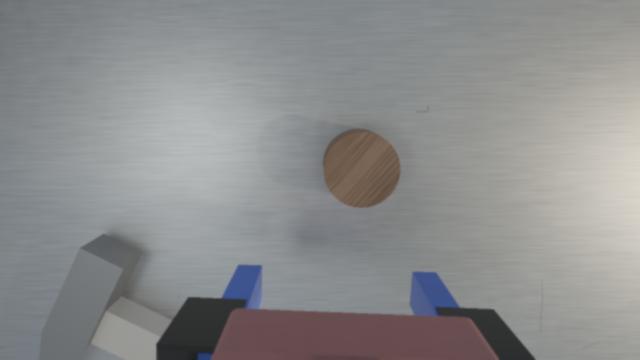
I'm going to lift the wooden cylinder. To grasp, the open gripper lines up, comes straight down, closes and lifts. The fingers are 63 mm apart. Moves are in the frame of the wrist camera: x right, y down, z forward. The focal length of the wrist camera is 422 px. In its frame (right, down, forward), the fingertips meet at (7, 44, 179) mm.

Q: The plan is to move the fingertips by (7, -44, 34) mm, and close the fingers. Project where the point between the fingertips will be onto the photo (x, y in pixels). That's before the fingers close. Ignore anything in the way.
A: (348, 179)

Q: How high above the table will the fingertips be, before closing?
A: 11 mm

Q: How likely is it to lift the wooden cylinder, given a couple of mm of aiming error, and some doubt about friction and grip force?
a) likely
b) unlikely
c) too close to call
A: a

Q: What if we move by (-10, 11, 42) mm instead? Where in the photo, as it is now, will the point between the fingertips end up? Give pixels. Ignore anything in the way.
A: (313, 286)

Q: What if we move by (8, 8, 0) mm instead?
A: (355, 303)

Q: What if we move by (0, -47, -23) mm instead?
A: (338, 172)

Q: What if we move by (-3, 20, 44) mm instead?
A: (327, 301)

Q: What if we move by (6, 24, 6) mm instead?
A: (348, 334)

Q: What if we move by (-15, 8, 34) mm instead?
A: (304, 284)

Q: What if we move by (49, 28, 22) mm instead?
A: (438, 331)

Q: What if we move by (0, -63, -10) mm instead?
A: (337, 132)
